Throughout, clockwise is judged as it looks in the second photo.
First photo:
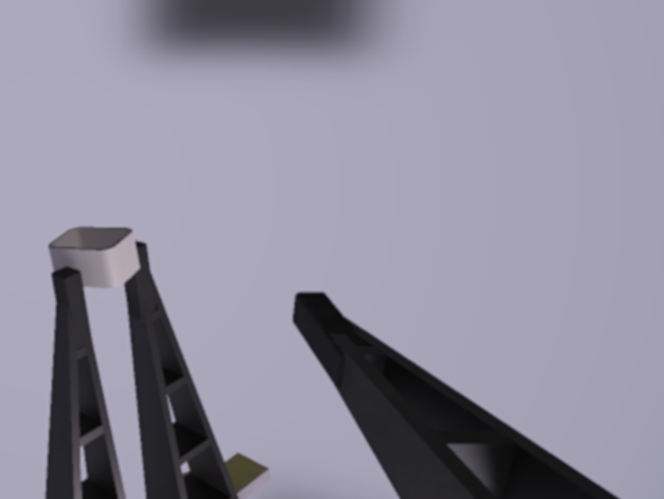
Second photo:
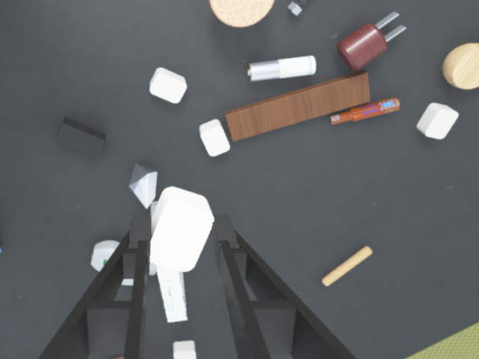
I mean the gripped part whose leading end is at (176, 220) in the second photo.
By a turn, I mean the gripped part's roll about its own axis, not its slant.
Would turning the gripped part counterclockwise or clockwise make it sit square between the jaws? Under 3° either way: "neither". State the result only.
Counterclockwise
